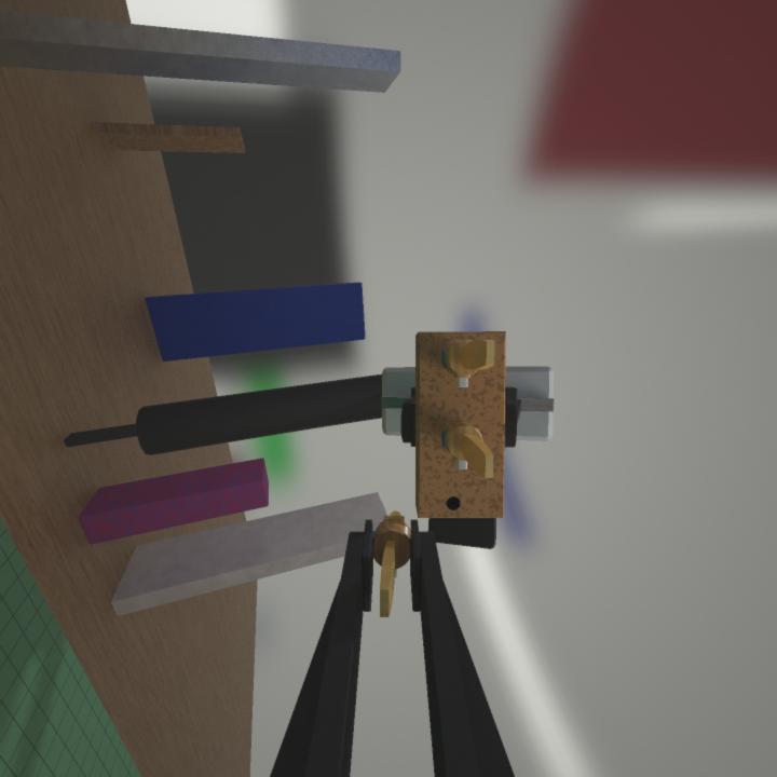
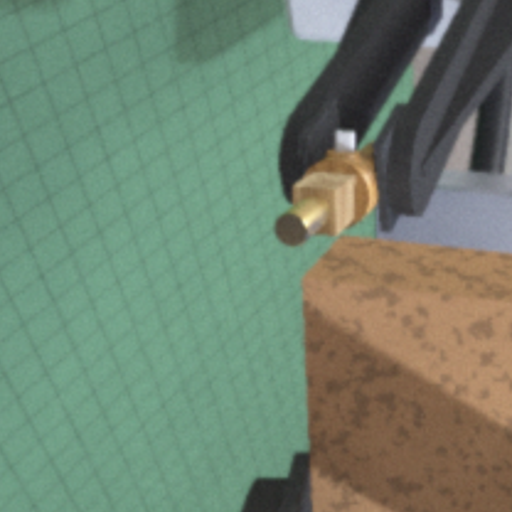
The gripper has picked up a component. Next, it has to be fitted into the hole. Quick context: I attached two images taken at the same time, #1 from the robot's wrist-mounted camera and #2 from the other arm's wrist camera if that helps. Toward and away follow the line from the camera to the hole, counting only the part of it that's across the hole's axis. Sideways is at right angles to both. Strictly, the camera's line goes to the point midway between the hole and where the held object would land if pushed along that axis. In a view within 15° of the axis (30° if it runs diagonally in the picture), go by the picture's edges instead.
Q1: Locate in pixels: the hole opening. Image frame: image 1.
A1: (453, 503)
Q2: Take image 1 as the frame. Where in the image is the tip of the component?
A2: (395, 517)
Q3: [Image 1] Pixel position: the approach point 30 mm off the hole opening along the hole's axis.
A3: (468, 535)
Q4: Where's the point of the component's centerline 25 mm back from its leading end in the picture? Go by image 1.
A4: (392, 539)
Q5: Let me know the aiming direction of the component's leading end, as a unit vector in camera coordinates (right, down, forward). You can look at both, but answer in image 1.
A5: [0.06, 0.05, 1.00]
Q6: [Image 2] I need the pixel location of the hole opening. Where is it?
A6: (438, 284)
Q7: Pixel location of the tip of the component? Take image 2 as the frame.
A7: (290, 230)
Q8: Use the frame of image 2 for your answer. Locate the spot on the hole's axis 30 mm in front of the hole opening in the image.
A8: (476, 214)
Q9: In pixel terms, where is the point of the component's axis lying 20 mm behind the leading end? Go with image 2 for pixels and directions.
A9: (329, 199)
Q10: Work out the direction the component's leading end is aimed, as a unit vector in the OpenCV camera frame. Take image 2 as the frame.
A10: [-0.16, 0.22, -0.96]
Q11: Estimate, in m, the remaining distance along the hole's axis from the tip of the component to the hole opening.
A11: 0.003 m
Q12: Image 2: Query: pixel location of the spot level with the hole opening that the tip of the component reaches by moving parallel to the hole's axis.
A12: (283, 236)
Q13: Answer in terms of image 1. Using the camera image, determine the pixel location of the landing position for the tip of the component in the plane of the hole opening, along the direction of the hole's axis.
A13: (395, 515)
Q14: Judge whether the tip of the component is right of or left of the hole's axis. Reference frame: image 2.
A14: left
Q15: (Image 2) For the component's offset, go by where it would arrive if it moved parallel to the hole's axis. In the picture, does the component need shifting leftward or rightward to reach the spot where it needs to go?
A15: It needs shifting rightward.
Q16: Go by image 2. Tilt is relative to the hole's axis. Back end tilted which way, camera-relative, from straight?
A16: Away from the camera.
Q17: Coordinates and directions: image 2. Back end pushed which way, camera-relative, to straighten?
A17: Toward the camera.
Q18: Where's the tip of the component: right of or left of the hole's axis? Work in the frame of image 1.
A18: left
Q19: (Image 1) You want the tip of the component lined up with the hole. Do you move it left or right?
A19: right
